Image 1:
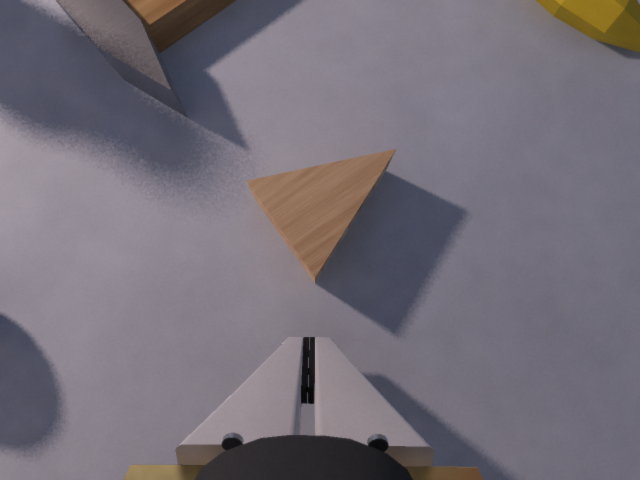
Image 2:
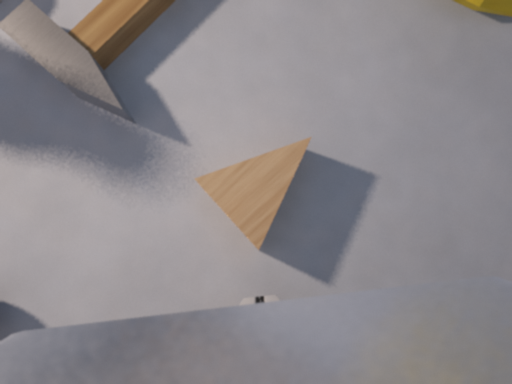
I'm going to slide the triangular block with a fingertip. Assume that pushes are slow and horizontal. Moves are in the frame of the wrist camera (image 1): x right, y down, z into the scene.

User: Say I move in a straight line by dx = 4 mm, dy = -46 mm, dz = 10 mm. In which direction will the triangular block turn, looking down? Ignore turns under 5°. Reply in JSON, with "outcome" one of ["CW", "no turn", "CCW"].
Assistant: {"outcome": "no turn"}

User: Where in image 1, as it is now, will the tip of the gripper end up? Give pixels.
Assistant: (317, 235)

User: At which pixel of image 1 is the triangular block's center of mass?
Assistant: (319, 208)

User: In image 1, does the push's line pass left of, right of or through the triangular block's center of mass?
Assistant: Through it

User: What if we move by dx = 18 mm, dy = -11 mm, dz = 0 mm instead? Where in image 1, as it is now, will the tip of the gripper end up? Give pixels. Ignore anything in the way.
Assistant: (353, 318)

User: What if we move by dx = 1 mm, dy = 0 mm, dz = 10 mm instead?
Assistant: (311, 338)

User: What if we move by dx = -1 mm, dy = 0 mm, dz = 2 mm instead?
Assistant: (306, 343)
